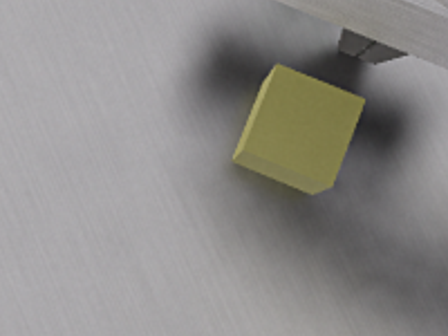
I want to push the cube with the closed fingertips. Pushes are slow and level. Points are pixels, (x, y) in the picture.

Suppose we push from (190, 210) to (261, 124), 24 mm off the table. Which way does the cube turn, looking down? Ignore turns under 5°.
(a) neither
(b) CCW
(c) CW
c
